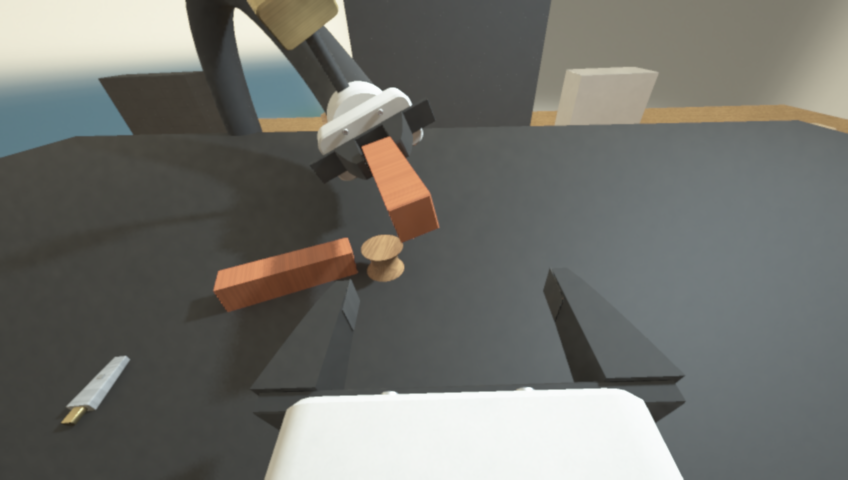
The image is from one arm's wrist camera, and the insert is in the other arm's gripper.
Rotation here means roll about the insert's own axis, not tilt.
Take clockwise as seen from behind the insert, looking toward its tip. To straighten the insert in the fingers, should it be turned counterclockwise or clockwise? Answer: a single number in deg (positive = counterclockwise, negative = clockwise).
-9

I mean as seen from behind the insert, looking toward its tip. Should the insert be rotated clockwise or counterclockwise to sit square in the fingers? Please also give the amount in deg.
9 deg clockwise

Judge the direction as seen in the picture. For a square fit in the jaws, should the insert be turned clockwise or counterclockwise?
Counterclockwise

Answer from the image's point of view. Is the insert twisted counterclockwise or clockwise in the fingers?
Clockwise
